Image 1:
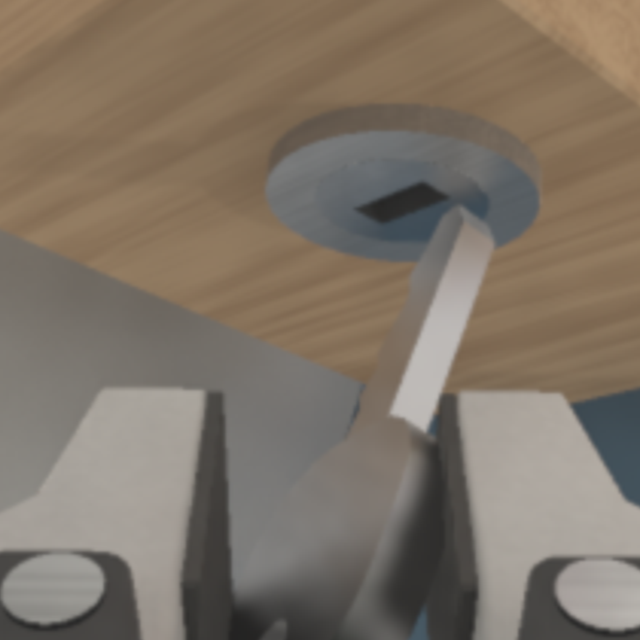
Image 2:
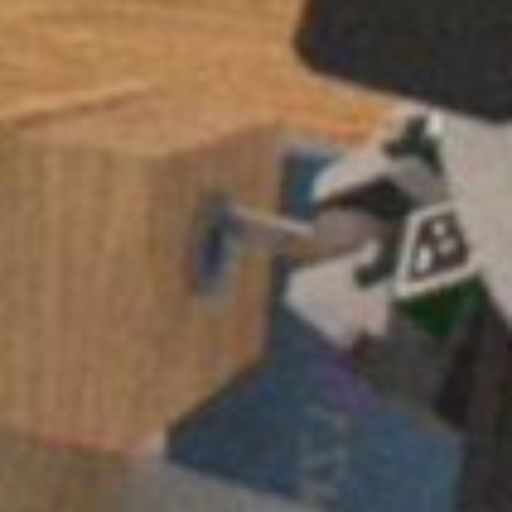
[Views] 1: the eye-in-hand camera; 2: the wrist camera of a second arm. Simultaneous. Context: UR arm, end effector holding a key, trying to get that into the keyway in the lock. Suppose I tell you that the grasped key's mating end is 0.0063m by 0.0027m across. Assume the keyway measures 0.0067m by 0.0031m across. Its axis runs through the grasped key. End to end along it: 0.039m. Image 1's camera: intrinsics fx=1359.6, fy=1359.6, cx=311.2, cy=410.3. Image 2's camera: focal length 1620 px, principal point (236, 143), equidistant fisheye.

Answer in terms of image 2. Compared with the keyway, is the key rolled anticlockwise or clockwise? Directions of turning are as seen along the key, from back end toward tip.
Anticlockwise

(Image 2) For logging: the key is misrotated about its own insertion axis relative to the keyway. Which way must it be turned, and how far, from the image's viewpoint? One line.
clockwise 16 degrees

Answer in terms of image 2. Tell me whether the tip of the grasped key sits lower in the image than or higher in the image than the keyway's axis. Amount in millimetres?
3.9 mm higher

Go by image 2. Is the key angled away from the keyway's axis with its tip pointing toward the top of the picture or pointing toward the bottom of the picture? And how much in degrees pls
5° up

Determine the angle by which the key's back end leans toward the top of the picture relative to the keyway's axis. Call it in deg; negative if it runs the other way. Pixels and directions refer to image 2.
-5

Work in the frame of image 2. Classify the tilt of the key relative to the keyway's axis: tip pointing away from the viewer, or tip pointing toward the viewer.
Away

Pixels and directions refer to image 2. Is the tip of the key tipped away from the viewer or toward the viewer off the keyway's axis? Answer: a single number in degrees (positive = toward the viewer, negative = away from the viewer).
-19

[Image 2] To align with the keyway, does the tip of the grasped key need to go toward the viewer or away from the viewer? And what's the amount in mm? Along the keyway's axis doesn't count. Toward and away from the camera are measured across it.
2.3 mm toward

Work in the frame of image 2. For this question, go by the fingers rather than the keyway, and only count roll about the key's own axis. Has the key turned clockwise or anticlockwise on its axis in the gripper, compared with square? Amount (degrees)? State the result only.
31° clockwise

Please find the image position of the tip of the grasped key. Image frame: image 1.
(465, 220)

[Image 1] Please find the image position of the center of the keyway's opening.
(401, 202)

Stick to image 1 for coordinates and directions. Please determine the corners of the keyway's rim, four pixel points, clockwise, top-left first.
(352, 208), (422, 180), (452, 197), (382, 224)

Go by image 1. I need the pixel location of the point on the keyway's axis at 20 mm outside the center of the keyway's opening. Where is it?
(383, 473)

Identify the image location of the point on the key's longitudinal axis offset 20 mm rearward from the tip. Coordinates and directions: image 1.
(376, 450)

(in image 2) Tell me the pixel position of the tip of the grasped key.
(227, 223)

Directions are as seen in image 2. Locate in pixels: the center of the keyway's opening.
(213, 243)

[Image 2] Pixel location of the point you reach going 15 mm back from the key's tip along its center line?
(295, 242)

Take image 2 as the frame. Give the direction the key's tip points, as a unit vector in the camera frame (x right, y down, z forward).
[-0.78, -0.18, 0.60]

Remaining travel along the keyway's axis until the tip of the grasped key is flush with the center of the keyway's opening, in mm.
1.1 mm

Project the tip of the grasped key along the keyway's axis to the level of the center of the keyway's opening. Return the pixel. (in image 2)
(221, 222)

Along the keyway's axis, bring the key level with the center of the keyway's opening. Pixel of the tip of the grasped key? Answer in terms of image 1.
(466, 206)

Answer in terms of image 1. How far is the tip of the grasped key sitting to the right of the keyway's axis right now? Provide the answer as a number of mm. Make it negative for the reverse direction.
+4.5

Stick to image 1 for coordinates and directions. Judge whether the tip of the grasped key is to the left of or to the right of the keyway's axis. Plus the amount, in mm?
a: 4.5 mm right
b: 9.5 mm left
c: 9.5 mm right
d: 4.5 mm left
a

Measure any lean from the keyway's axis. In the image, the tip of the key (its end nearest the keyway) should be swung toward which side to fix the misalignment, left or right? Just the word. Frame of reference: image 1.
left

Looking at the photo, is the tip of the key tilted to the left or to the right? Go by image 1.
To the right.
